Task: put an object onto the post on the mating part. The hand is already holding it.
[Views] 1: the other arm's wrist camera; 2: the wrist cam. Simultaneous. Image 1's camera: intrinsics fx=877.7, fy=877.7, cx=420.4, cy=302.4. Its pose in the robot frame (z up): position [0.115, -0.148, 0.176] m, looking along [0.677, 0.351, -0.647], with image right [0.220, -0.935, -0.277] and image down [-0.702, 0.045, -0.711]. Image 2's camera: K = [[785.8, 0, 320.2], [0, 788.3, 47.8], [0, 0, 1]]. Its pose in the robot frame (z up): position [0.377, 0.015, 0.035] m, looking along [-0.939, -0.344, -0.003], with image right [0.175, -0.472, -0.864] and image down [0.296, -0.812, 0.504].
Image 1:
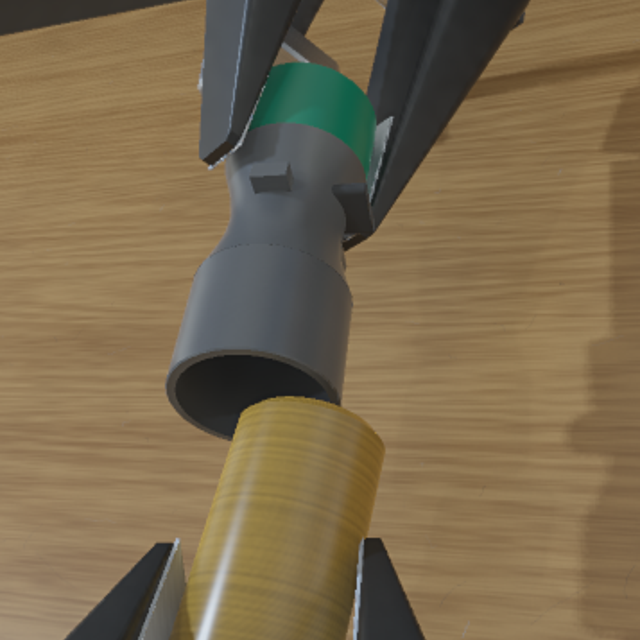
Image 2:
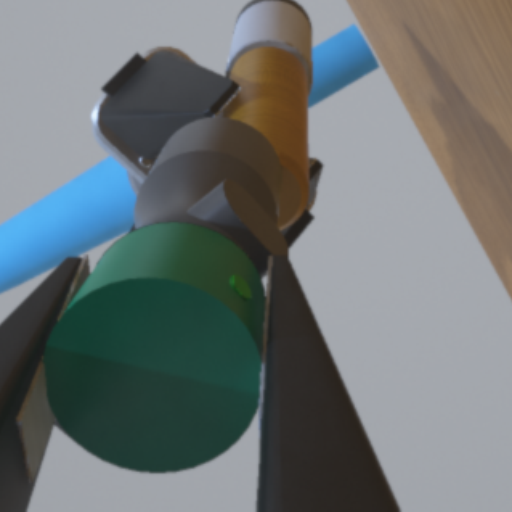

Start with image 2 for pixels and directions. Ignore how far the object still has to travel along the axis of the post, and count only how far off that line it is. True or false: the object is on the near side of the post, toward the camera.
True
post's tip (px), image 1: (315, 427)
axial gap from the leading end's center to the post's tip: 3 mm
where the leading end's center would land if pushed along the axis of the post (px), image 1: (249, 415)
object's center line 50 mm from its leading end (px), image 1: (290, 206)
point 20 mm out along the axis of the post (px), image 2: (253, 244)
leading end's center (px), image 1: (253, 401)

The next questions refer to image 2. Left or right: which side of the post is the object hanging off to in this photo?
left

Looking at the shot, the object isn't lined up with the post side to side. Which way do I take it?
Right
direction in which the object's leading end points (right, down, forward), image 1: [-0.04, 0.76, -0.65]
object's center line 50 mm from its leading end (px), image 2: (185, 280)
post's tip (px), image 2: (258, 196)

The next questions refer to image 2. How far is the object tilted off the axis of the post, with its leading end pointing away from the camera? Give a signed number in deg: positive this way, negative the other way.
9

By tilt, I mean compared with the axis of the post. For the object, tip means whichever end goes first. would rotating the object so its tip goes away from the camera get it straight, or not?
no
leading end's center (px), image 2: (219, 177)

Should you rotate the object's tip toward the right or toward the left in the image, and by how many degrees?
Toward the left, 3°

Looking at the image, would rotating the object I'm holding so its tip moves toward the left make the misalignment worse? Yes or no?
No
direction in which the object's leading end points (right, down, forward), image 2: [0.00, -0.22, 0.98]
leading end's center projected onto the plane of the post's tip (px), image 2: (220, 171)
